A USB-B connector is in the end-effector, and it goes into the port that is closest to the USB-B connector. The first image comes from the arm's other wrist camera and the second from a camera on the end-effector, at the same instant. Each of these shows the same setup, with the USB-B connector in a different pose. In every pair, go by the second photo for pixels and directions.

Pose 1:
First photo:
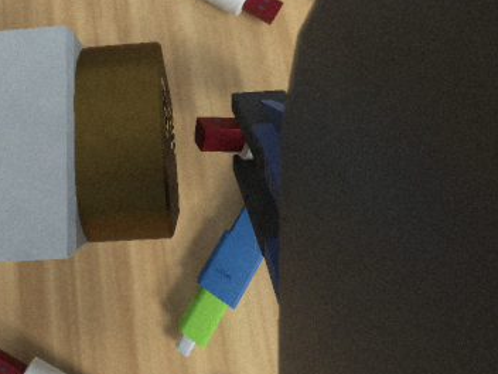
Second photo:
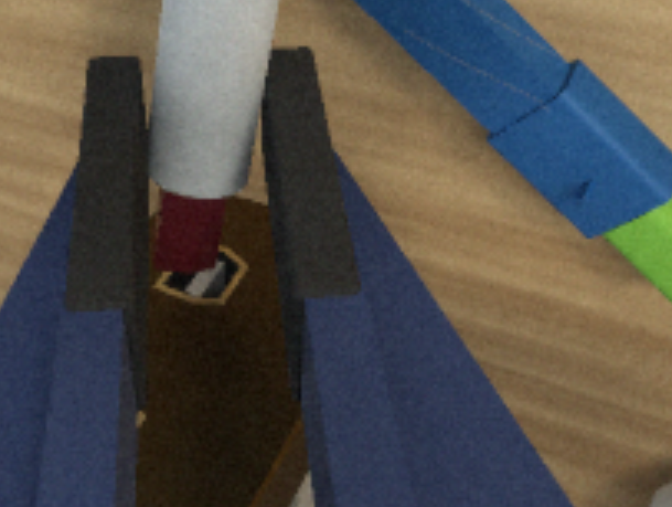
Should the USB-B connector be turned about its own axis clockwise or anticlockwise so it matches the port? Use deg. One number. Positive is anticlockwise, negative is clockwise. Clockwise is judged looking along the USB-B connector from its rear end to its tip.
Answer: -32
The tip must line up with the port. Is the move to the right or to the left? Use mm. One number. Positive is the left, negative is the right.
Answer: -2
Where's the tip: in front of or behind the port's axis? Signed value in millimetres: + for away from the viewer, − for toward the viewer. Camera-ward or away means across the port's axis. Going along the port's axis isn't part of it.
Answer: -3
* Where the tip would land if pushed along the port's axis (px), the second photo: [188, 292]

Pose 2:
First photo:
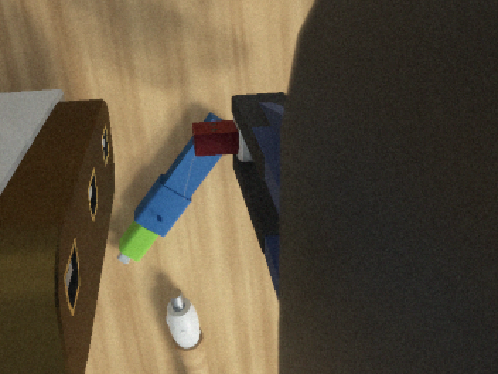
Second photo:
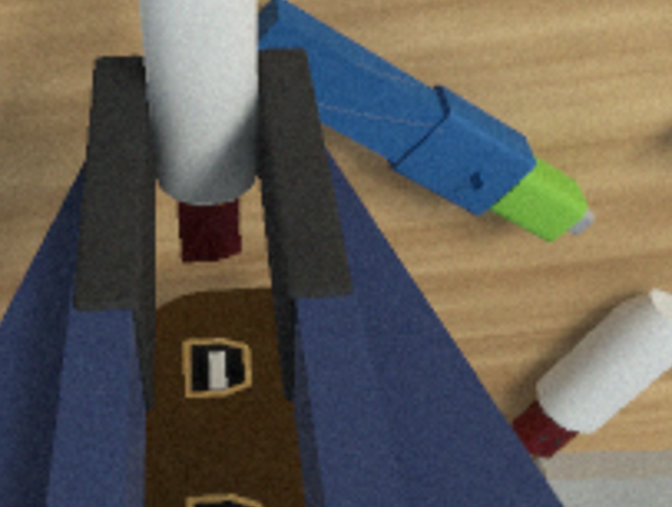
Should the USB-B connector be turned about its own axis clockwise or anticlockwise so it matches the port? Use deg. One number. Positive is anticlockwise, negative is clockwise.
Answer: 0
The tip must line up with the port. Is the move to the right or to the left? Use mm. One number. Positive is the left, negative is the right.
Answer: 0
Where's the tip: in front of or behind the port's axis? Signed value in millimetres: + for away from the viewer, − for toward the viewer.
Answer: 0
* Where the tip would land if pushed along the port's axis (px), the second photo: [217, 366]

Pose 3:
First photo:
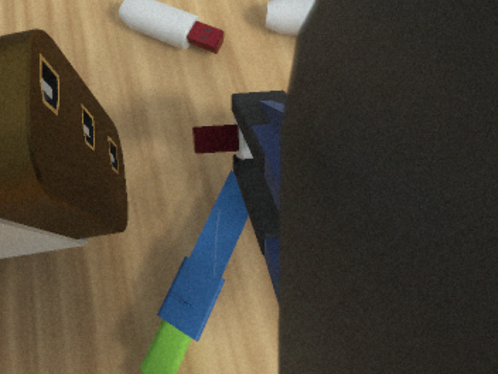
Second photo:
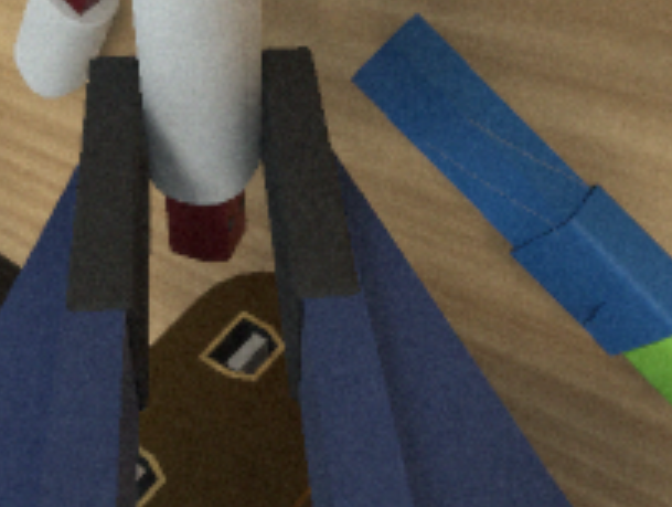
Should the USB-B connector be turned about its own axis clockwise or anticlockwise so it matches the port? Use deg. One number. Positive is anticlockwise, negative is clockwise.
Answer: -18
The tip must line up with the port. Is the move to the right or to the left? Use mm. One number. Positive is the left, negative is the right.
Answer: -1
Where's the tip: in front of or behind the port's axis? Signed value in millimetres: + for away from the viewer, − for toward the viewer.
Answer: -1
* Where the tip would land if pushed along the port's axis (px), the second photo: [238, 354]

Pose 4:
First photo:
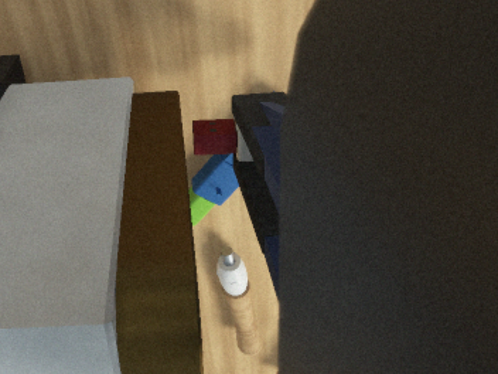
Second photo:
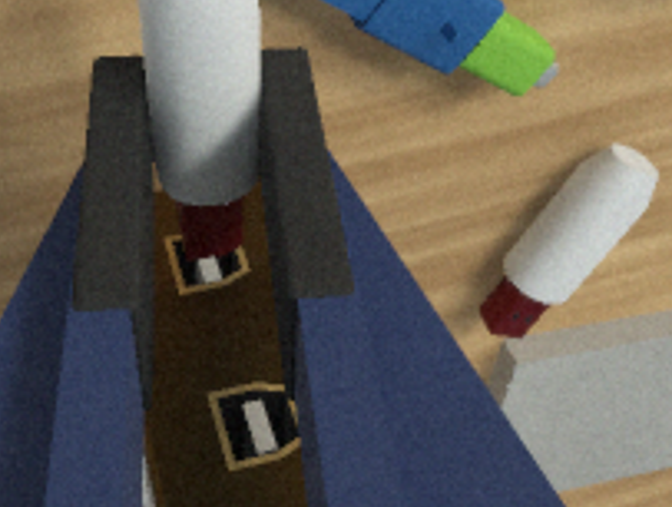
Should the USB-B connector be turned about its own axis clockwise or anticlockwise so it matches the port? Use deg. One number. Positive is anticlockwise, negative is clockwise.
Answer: 3
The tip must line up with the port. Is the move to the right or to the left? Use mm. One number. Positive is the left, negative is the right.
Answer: 1
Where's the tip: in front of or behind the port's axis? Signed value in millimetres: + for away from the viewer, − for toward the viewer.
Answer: 1
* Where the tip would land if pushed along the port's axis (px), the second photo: [211, 251]

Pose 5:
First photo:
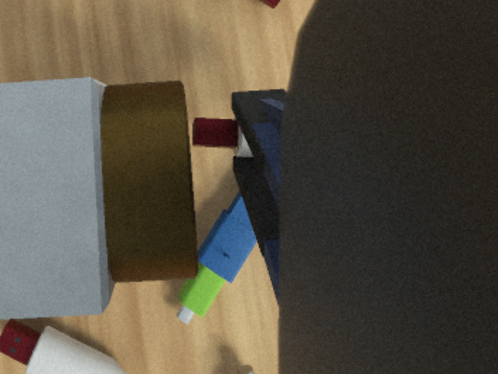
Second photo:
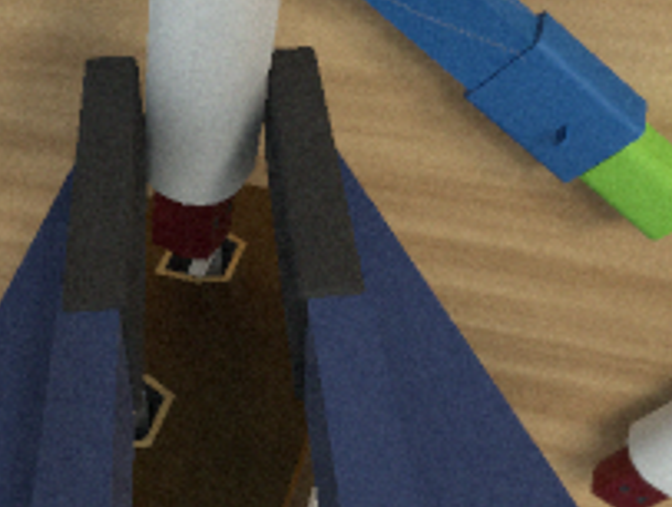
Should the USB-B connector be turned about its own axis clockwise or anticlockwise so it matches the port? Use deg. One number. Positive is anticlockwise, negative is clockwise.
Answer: 9
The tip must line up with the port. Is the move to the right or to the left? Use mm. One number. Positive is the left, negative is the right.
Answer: -1
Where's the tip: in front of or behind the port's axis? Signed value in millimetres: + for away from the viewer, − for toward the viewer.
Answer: -1
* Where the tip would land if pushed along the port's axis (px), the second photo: [194, 258]
